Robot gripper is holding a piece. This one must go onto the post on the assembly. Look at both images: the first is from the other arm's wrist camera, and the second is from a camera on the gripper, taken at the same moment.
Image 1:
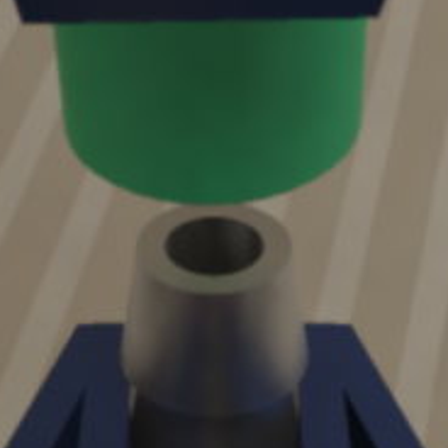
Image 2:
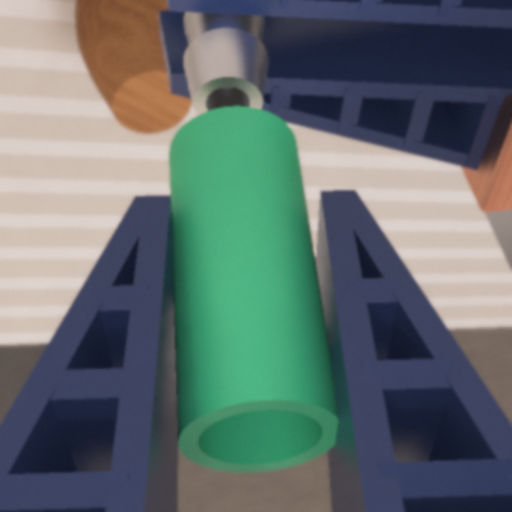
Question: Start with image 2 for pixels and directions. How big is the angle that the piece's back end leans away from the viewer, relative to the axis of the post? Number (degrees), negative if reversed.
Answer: 1.4
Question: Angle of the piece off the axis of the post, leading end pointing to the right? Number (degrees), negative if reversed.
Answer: -2.0
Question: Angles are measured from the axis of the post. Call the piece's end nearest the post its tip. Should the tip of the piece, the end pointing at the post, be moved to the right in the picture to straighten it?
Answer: Yes
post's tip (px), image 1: (214, 245)
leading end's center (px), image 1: (212, 120)
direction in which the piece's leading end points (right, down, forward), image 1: [0.02, 0.72, 0.69]
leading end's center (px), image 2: (233, 151)
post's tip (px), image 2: (227, 103)
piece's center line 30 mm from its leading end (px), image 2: (260, 433)
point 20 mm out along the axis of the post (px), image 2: (234, 255)
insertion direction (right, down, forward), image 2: [-0.05, -0.77, 0.64]
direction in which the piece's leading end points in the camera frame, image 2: [-0.09, -0.78, 0.62]
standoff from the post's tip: 6.9 mm
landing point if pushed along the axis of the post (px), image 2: (230, 103)
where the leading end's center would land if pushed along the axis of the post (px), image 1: (212, 249)
